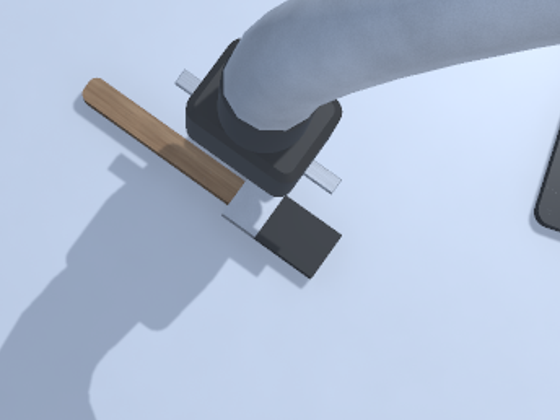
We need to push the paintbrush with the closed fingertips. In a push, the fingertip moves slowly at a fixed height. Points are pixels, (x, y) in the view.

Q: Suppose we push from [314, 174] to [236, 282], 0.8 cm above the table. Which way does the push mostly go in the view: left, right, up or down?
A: down

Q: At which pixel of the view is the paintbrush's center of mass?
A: [223, 184]

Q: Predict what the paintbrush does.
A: It slides, and turns clockwise by about 35° (seen from above).
